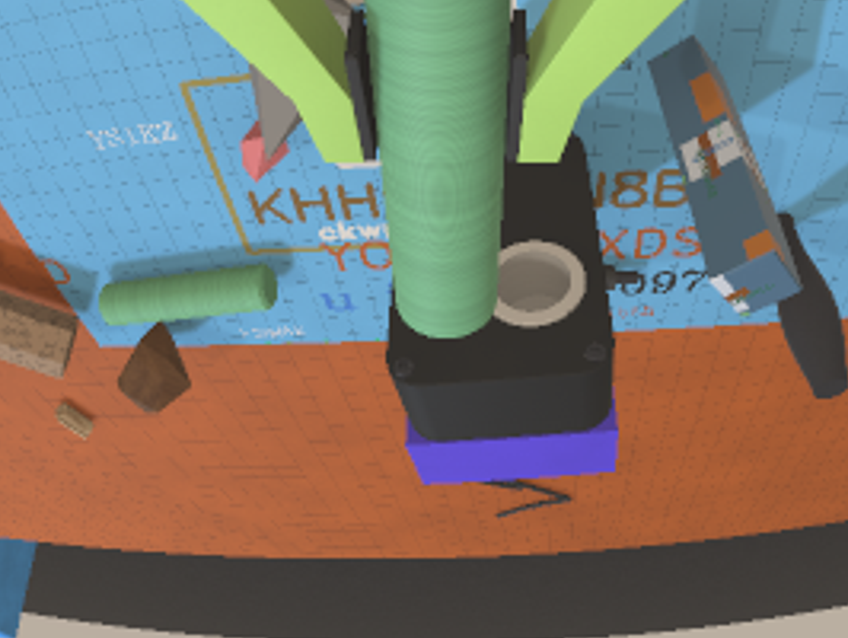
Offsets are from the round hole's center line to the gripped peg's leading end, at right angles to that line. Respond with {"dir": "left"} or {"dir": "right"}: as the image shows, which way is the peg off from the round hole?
{"dir": "left"}
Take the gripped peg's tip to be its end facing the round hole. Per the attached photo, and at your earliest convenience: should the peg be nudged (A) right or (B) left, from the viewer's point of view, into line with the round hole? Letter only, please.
A
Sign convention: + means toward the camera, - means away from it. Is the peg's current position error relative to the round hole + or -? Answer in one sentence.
The error is +.
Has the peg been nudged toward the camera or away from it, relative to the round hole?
Toward it
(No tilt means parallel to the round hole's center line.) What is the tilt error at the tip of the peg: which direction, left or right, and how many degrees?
Left, 7.9°
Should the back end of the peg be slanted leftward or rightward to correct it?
It should be slanted leftward.
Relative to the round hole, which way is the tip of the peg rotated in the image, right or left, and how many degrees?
Left, 7.9 degrees
